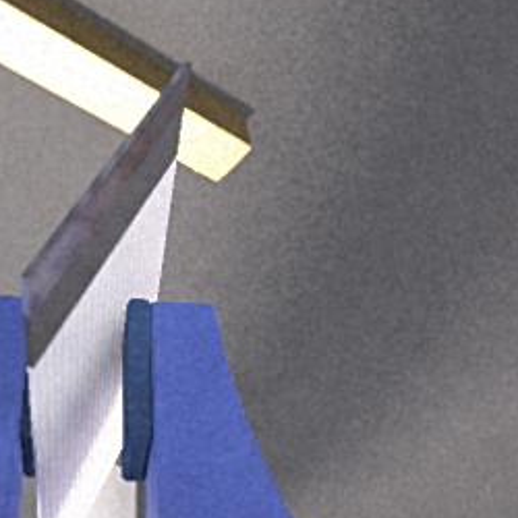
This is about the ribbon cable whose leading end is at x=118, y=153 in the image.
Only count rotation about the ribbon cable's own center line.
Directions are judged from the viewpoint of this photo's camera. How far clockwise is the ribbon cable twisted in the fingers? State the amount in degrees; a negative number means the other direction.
25
